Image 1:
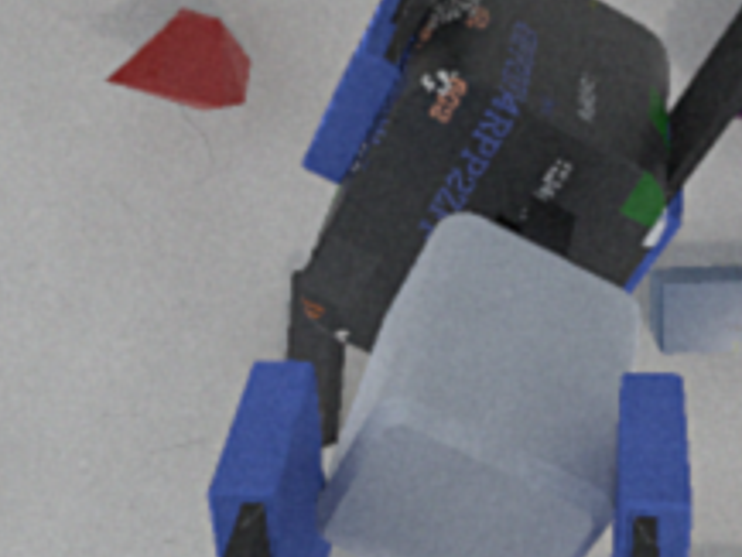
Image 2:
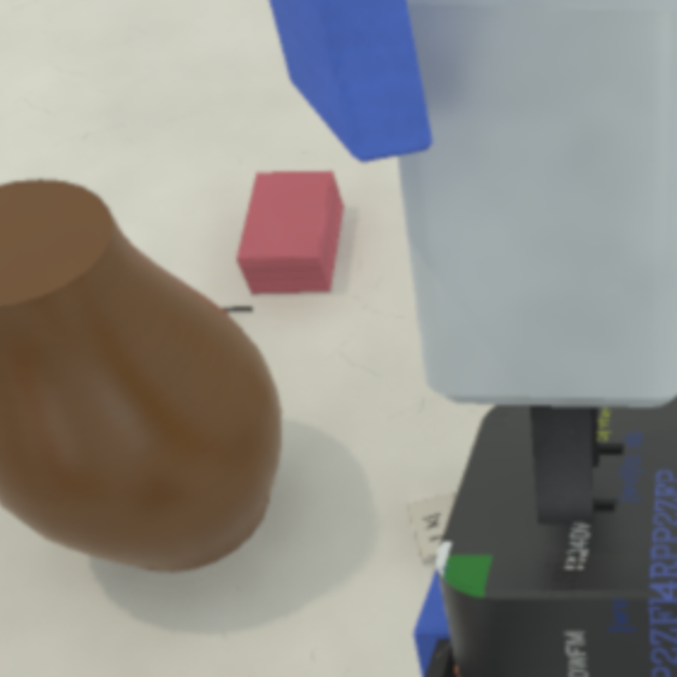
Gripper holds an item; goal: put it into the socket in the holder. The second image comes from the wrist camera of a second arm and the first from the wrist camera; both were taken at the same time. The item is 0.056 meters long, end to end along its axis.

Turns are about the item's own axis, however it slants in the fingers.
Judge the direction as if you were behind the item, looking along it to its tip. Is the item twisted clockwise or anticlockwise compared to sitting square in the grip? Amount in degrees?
clockwise, 27°
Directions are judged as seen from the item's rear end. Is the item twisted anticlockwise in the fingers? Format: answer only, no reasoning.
no
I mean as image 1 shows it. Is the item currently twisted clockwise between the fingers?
yes
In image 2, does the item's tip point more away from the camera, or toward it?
away
